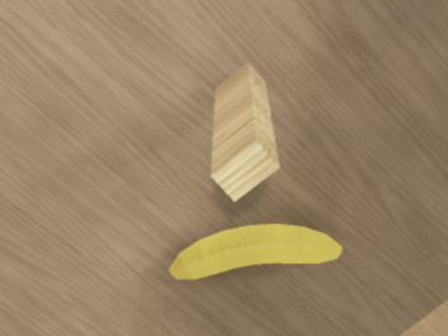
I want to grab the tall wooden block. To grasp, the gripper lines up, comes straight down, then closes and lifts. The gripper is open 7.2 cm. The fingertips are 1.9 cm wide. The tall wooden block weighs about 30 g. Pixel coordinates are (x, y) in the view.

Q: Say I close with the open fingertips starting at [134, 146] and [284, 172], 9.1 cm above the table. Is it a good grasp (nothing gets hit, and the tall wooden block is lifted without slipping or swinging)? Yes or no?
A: No
